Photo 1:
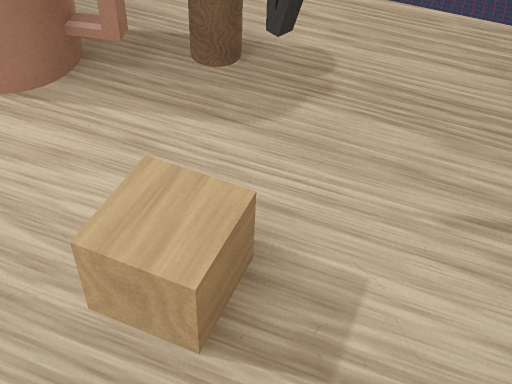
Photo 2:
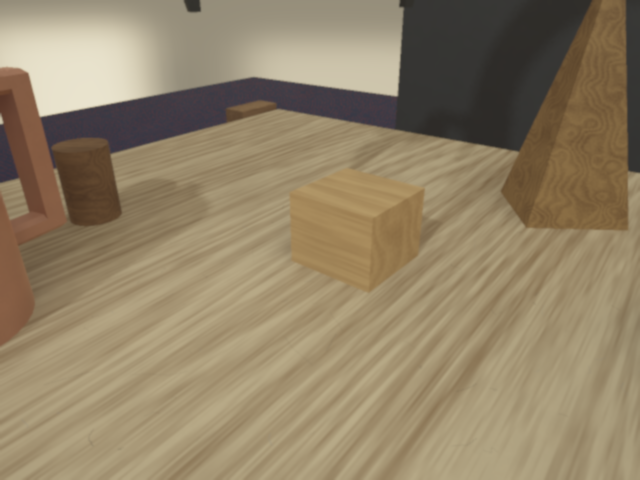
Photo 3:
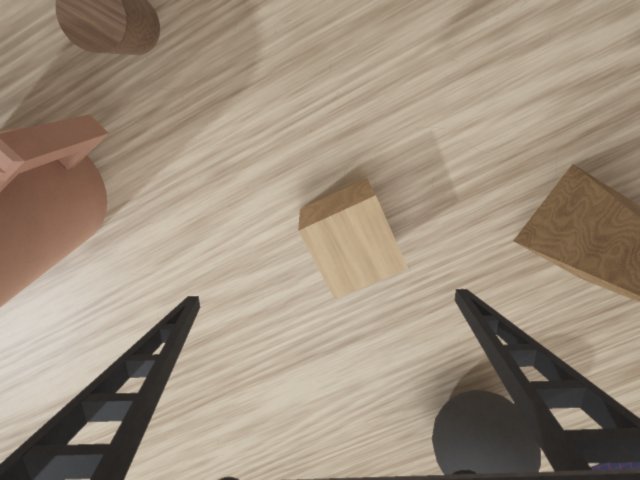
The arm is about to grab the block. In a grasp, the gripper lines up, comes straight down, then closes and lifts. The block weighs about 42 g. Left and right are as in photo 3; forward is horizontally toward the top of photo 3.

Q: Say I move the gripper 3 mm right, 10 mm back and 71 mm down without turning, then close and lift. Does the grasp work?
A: No

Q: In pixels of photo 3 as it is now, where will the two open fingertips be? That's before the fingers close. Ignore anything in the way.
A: [240, 248] and [414, 243]
